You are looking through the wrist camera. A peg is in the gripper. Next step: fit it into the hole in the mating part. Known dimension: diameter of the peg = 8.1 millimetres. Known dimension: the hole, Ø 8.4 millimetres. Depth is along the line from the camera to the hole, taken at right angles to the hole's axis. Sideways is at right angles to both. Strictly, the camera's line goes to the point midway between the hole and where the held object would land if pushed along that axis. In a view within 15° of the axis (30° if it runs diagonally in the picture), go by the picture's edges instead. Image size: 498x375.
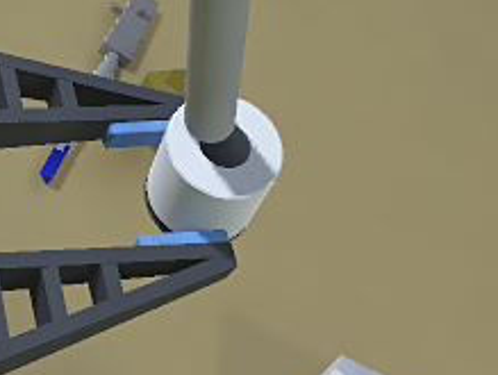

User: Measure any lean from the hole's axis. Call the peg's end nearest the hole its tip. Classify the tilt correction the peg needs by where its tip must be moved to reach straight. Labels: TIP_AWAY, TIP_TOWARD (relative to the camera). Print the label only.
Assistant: TIP_TOWARD
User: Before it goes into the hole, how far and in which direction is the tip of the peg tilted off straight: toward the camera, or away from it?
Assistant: 7° away from the camera
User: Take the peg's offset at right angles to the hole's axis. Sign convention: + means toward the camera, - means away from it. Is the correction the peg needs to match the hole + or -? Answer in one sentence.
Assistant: The correction is +.
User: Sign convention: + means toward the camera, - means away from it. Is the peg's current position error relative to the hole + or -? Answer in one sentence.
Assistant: The error is -.
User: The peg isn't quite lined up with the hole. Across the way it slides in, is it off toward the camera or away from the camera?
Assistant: away
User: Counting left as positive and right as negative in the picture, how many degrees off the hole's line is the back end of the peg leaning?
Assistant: 8°
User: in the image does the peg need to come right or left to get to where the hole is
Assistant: right
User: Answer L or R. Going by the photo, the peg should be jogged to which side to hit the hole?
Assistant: R
